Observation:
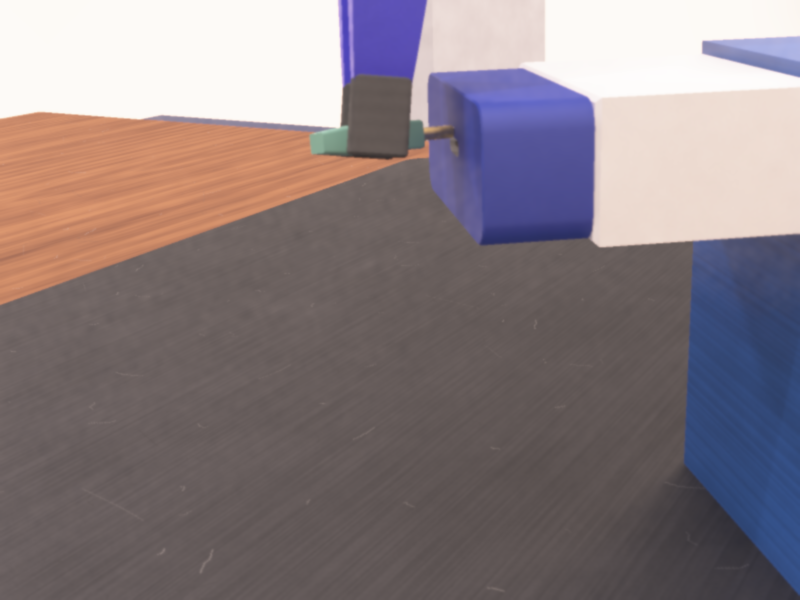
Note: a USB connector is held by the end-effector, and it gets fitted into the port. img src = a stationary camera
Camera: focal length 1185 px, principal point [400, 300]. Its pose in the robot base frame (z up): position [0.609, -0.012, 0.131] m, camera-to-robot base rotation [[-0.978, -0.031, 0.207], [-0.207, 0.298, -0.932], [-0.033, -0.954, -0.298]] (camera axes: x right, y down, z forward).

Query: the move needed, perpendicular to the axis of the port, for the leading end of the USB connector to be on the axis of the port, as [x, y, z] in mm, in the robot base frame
[-0.8, 2.2, -2.4]

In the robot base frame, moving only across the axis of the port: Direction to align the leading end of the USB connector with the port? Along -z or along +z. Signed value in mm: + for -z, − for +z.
2

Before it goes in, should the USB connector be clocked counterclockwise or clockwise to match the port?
clockwise

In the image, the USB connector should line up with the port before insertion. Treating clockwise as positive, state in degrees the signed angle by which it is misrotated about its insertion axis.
-11°

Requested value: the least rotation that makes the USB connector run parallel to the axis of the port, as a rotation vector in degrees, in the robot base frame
[0, 1, -17]

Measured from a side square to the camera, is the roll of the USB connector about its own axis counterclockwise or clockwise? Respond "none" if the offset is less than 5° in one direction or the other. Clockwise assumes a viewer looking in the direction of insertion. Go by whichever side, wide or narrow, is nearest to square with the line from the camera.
none

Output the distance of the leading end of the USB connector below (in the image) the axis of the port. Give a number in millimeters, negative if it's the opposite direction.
-3

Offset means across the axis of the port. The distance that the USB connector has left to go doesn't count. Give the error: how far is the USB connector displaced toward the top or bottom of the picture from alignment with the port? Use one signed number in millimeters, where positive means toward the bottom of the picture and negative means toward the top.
-3 mm

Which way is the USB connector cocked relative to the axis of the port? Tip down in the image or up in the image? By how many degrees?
Up, 2°

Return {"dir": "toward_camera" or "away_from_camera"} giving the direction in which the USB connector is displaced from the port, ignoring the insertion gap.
{"dir": "away_from_camera"}

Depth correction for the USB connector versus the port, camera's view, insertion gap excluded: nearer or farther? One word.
nearer

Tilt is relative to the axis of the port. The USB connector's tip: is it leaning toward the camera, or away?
away

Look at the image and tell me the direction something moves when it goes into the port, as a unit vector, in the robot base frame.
[-0.94, -0.34, 0.00]
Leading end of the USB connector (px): [445, 132]
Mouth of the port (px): [454, 146]
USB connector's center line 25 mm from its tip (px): [327, 142]
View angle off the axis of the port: 80°
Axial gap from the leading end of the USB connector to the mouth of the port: 1 mm
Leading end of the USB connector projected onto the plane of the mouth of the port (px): [451, 131]
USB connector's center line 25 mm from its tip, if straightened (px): [318, 139]
